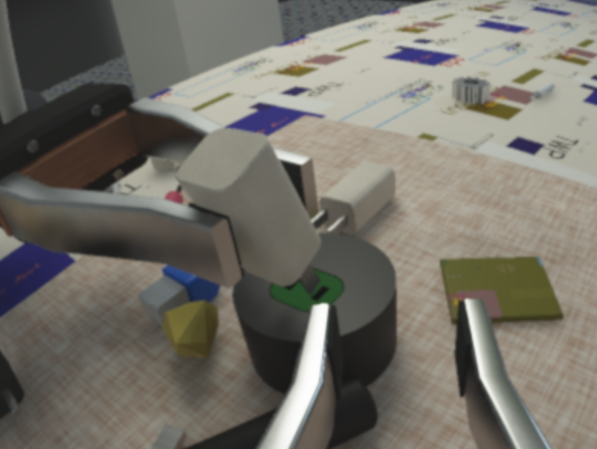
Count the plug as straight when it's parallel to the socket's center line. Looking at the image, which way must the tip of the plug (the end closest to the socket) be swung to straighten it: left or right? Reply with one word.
left
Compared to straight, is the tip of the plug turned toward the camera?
No
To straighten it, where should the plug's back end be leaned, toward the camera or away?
It should be leaned away from the camera.
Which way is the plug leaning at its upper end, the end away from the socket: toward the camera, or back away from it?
Toward the camera
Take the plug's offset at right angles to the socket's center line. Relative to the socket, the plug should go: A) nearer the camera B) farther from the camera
B
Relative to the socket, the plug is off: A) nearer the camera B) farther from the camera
A
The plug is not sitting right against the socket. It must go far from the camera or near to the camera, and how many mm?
Far from the camera, by 8 mm.
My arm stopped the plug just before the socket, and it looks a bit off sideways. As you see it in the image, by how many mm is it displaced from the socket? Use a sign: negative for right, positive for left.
+2 mm
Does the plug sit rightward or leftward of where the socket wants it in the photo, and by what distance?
Leftward, 2 mm
